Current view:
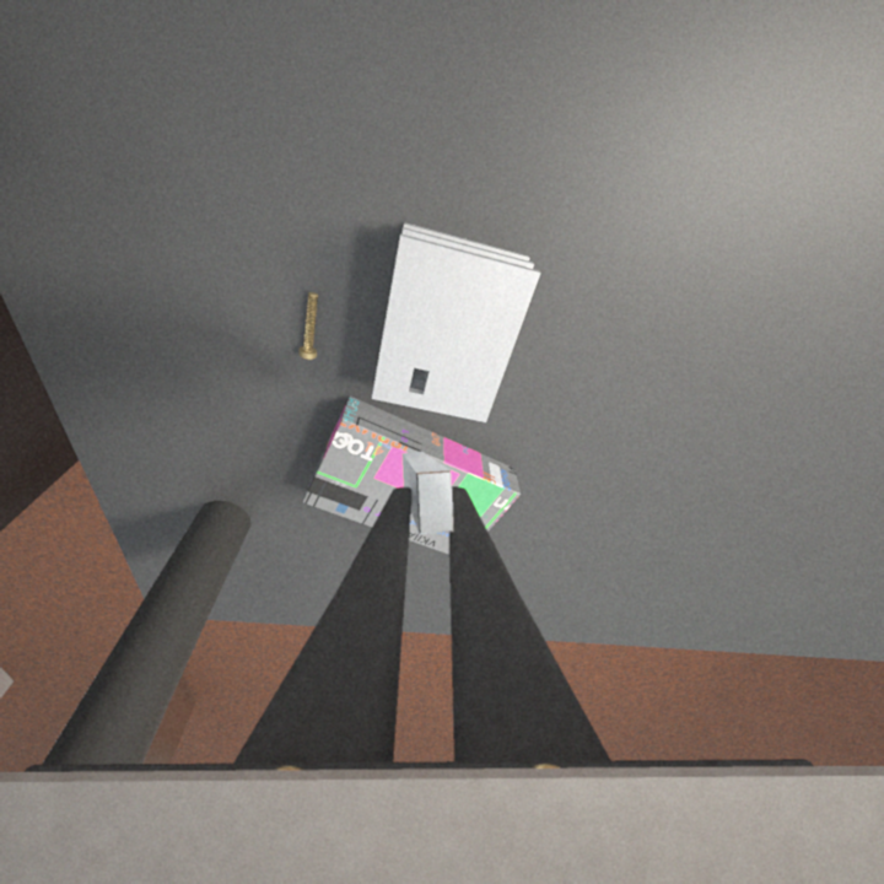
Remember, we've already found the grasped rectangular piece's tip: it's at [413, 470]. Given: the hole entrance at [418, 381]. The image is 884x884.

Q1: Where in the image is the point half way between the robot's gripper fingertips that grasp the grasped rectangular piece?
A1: [429, 492]

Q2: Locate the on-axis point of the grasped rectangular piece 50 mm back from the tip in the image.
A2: [424, 487]

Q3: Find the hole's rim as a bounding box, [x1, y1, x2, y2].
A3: [408, 367, 429, 395]

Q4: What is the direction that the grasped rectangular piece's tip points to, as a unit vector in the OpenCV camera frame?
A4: [-0.14, -0.04, 0.99]

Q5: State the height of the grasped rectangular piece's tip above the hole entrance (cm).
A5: 8.90 cm

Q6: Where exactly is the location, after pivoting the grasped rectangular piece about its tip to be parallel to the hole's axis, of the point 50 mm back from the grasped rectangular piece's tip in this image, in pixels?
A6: [406, 563]

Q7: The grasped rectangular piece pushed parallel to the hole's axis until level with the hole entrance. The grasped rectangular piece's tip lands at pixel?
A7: [420, 377]

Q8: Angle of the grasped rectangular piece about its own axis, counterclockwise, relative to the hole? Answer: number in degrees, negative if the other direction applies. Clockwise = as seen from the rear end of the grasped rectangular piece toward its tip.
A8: 14

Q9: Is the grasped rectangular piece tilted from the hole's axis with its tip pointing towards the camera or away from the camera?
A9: Away

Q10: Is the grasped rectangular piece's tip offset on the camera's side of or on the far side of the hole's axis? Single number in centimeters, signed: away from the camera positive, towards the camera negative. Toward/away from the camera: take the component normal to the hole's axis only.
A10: -0.28

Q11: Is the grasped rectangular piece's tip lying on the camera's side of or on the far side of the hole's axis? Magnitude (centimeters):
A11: Camera's side, 0.28 cm

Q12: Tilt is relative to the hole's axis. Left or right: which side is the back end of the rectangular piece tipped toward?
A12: Right
